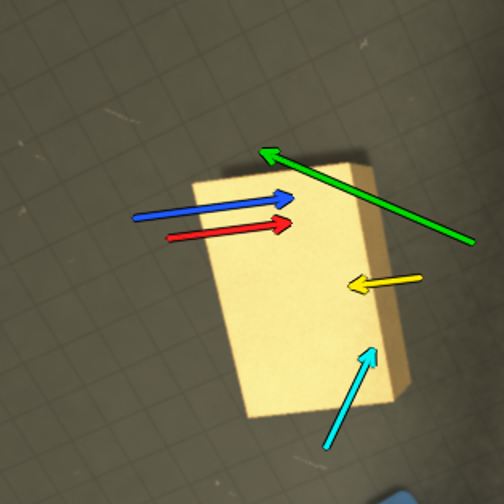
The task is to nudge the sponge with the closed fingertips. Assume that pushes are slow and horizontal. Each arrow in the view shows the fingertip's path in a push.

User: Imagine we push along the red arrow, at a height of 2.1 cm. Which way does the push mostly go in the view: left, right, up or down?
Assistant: right

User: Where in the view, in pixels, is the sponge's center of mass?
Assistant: (310, 291)

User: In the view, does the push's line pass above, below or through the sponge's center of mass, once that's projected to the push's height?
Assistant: Above it

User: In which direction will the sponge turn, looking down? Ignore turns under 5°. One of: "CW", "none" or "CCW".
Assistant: CW
